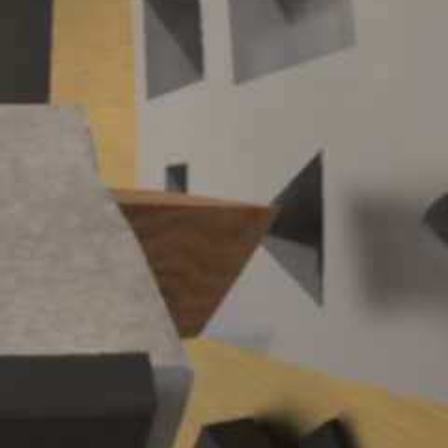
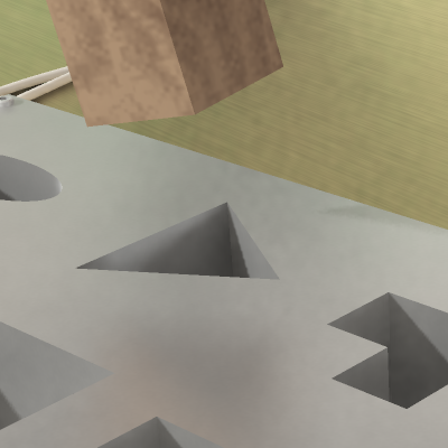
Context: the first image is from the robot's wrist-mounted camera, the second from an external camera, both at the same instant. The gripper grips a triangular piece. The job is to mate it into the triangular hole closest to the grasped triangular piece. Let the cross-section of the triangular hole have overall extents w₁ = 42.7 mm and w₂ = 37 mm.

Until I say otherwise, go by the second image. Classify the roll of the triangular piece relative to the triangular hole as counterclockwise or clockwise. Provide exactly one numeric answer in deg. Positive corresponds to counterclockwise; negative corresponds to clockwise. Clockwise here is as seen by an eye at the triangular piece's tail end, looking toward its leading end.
-37
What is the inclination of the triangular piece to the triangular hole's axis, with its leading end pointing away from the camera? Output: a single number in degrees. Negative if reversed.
-13
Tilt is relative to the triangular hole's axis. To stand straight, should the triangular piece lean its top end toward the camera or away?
toward
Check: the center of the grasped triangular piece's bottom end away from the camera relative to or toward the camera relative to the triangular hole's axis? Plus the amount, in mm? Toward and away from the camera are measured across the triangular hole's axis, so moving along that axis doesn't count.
3 mm away
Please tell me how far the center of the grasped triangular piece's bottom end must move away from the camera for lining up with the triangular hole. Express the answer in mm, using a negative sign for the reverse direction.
-3
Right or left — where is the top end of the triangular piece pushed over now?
It is pushed over to the left.
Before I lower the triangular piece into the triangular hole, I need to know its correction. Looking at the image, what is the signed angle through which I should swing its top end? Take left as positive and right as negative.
-12°
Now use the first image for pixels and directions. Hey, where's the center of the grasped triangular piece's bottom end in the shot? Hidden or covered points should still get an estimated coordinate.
(210, 245)
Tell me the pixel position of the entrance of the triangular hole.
(294, 229)
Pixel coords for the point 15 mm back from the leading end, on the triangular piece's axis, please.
(170, 247)
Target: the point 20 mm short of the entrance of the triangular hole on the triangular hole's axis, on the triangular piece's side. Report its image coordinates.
(237, 231)
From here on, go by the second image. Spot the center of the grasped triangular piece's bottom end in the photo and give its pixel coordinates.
(188, 102)
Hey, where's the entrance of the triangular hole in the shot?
(193, 248)
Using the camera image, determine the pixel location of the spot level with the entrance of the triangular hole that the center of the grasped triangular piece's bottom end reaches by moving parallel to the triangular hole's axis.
(201, 241)
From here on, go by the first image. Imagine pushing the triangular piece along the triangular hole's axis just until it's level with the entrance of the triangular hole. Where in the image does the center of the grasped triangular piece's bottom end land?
(298, 241)
